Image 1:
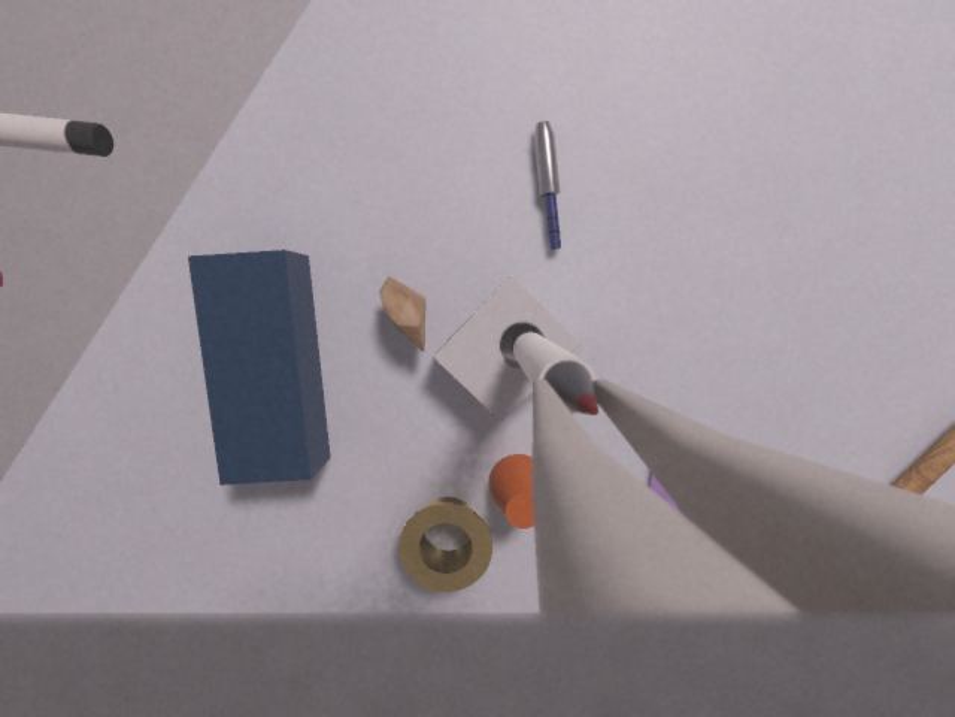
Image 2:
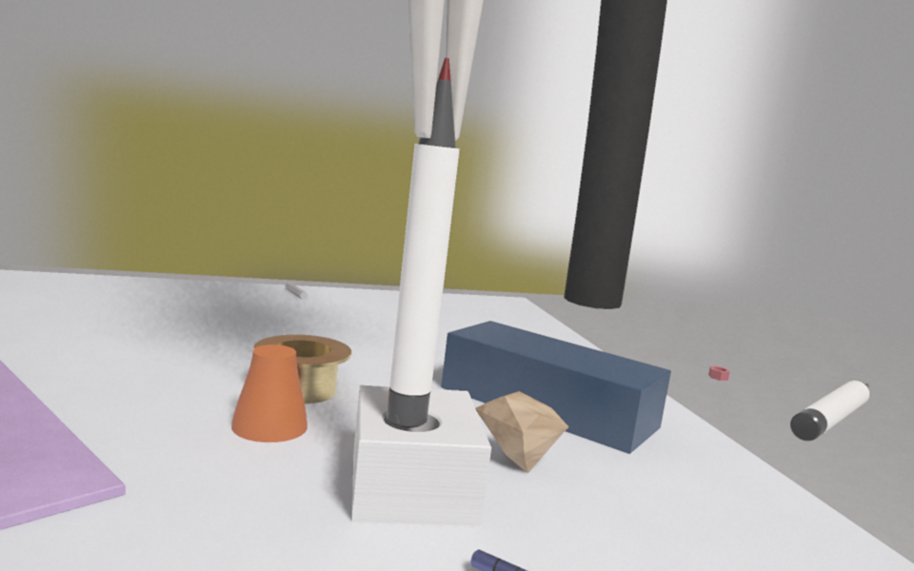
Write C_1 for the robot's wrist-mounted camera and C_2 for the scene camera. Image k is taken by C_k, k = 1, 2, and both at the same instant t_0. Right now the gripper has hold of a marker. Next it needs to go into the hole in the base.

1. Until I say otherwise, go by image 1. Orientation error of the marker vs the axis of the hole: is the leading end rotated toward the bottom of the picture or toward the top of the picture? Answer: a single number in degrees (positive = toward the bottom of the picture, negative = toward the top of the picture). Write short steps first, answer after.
Leading end at [527, 346]
50 mm back along its center line: [539, 358]
If it were straight, that would be at [540, 359]
The difference has a component of 0.6 px toward the top of the picture
At about 2.42 px/mm, that's 0.6 / 2.42 = 0.2 mm
Its tail end leans asin(0.2 / 50) = 0° that way
So: 0
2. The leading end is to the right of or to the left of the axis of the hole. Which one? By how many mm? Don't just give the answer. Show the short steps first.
Leading end at [527, 346], hole at [522, 345]
Gap along the axis ≈ 0.2 mm
Pushed straight in, it lands at [527, 346]
Its miss has a component of 5.1 px to the right
Scale that way ≈ 1.94 px/mm
Offset = 5.1 / 1.94 = 2.6 mm
So: Right, 2.6 mm
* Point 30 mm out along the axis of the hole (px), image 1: [528, 352]
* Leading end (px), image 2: [406, 420]
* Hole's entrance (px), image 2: [412, 419]
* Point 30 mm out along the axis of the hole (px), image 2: [419, 349]
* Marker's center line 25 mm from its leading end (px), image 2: [413, 361]
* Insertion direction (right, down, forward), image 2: [-0.11, 0.97, 0.20]
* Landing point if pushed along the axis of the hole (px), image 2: [406, 420]
